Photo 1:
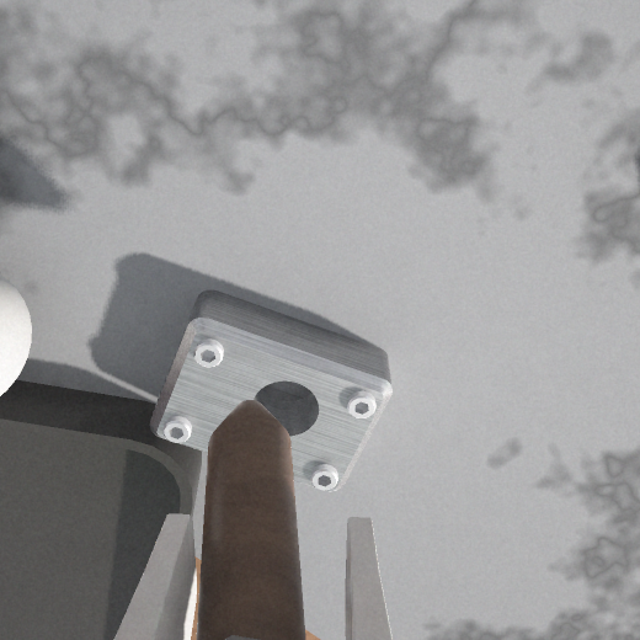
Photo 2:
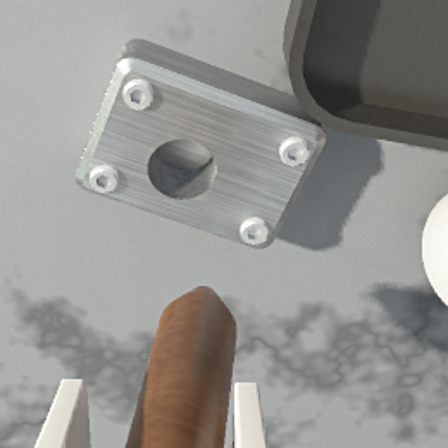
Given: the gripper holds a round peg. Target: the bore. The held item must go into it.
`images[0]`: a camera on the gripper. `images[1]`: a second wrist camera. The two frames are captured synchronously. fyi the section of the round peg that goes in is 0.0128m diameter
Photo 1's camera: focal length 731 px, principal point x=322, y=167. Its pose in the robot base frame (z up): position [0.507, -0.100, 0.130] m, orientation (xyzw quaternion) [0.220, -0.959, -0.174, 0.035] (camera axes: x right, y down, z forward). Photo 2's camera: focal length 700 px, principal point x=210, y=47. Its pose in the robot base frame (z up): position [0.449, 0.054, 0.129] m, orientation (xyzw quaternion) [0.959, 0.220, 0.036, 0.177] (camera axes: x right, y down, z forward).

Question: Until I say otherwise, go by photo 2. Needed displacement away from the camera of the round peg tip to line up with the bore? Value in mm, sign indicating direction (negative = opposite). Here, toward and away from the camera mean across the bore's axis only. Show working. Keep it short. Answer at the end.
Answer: Photo 2: tip at x=204, y=298, bore at x=181, y=169
Photo 1: tip at x=249, y=411, bore at x=285, y=409
Let g be the gap along the axis, d the offset away from photo 2's camera, and s the offset to the right in photo 2
s ≈ 5.4 mm
In photo 2 it looks 21.5 mm out along the axis: 0.51 g + 0.86 d - 0.03 s = 21.5
In photo 1 it looks 0.8 mm out along the axis: 0.63 g - 0.78 d + 0.02 s = 0.8
Solving: g = 18.6 mm, d = 14.1 mm
Answer: -14.1
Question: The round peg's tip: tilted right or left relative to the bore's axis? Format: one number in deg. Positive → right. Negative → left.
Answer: +6
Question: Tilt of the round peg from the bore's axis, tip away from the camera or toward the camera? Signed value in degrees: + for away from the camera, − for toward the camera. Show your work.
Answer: If it were straight, the round peg would be seen about 41° from end-on
It's seen about 38° from end-on
Its tail end leans 41 - 38 = 3° toward the camera, so its tip points away from the camera
Answer: +3
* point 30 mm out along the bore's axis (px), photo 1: x=274, y=535
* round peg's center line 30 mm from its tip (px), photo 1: x=250, y=577
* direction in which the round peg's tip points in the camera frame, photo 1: [-0.10, -0.40, 0.91]
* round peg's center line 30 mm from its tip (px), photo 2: x=176, y=442
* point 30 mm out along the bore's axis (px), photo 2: x=172, y=272
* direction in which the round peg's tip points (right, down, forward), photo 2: [0.11, -0.30, 0.95]
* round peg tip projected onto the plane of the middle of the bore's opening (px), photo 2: x=205, y=233
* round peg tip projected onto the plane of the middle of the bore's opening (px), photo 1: x=259, y=346
